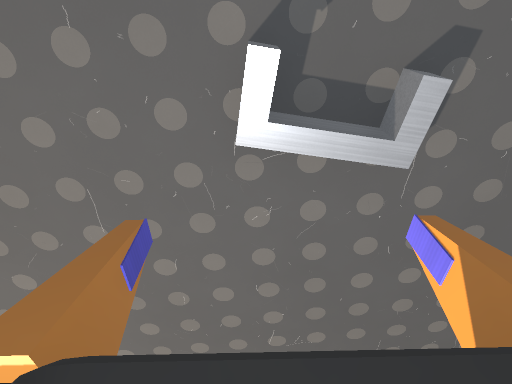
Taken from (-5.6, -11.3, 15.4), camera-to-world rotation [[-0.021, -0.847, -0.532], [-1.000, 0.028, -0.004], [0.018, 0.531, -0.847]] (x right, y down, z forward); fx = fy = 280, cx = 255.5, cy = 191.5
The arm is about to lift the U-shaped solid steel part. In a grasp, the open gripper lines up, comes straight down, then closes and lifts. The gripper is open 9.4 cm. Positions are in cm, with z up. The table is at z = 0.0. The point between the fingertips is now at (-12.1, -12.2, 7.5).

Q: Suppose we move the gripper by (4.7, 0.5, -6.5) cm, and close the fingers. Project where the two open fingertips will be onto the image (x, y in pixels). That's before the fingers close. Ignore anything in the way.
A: (159, 63) and (359, 61)

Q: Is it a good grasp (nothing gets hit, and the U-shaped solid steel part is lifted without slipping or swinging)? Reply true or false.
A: true
